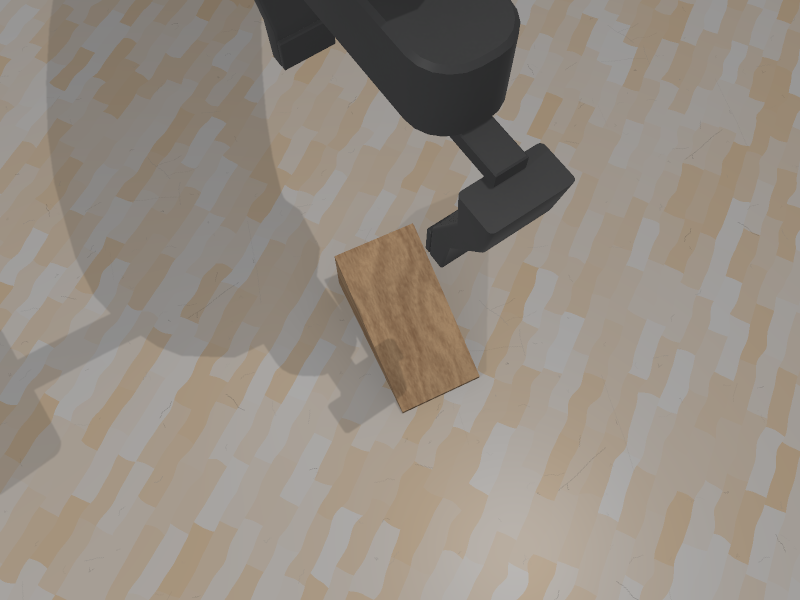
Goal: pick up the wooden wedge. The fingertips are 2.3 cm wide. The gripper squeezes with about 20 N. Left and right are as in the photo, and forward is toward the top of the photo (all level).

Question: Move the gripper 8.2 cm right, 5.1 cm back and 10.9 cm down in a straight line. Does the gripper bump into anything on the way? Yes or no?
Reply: No
